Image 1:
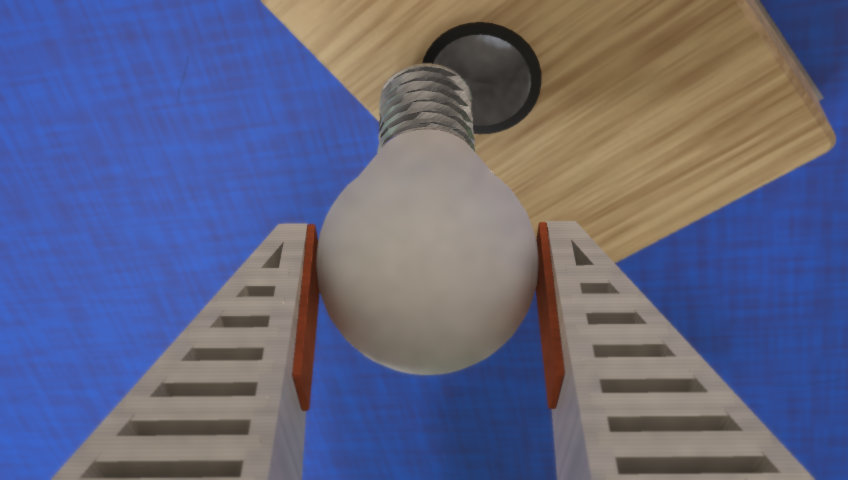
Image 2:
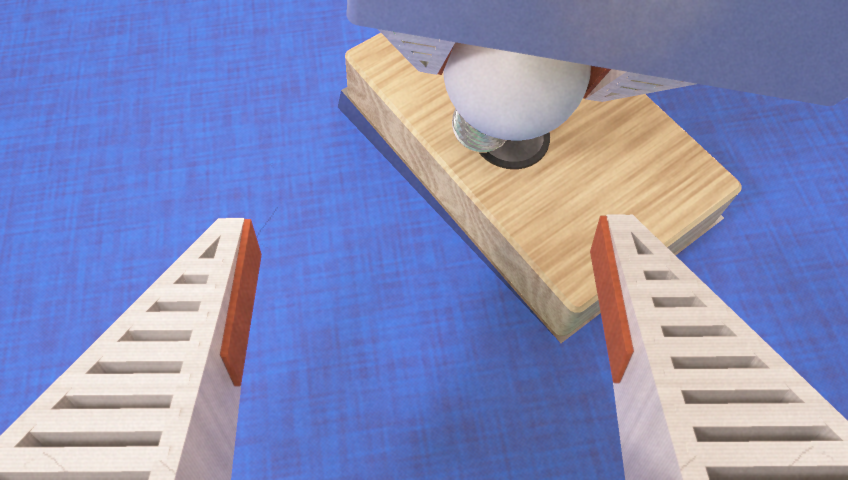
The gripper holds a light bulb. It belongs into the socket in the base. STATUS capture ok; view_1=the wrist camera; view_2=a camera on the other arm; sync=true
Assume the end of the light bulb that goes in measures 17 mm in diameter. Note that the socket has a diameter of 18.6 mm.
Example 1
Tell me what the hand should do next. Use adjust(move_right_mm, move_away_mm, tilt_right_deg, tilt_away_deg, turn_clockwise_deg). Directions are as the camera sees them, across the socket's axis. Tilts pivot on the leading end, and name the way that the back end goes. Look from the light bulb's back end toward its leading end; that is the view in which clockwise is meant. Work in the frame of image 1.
adjust(9.2, -2.7, -9, -12, 0)
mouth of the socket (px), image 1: (480, 81)
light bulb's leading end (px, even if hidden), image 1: (425, 96)
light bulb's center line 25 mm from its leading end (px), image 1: (426, 201)
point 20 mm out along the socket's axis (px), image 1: (471, 139)
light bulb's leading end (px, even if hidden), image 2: (480, 125)
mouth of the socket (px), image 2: (511, 134)
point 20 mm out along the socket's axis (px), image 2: (522, 90)
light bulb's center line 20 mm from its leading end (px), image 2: (497, 96)
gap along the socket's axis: 4.6 mm
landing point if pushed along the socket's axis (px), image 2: (478, 135)
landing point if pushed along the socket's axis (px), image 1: (428, 84)
